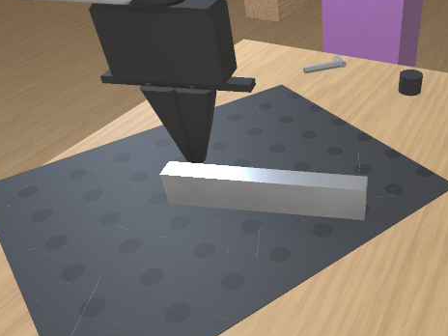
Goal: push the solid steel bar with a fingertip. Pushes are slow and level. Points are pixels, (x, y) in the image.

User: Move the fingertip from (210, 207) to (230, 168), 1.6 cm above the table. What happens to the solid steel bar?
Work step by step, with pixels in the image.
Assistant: In the image, it goes mostly up.
The center of mass is at (265, 190).
The push's line passes left of the center of mass.
Pushing up, left of the center of mass, turns it clockwise.
Answer: It slides, and turns clockwise by about 30° (seen from above).
